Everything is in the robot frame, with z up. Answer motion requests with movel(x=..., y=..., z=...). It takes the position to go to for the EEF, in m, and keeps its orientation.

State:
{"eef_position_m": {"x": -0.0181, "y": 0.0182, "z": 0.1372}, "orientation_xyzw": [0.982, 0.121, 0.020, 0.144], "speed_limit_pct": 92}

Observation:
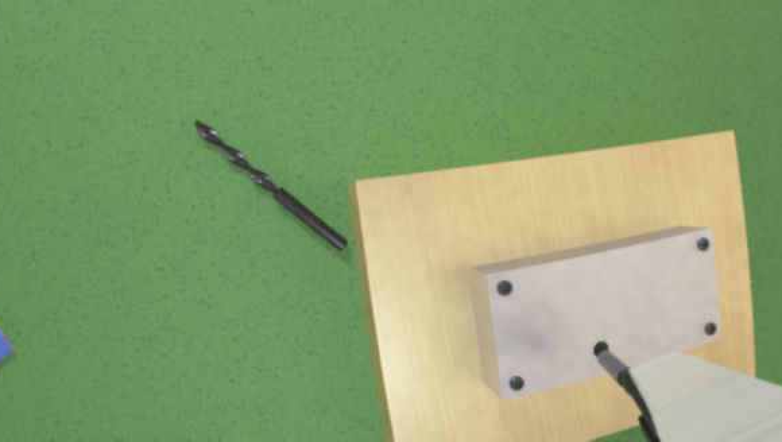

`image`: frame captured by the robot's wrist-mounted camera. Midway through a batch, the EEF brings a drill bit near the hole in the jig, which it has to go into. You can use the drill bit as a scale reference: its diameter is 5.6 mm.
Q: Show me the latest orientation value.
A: [0.982, 0.121, 0.020, 0.144]
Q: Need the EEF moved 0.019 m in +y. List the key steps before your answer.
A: Now at {"x": -0.0181, "y": 0.0182, "z": 0.1372}
Move by {"x": 0.0000, "y": 0.0190, "z": 0.0000}
x: -0.0181 + 0.0000 = -0.0181
y: 0.0182 + 0.0190 = 0.0372
z: 0.1372 + 0.0000 = 0.1372
So: movel(x=-0.0181, y=0.0372, z=0.1372)
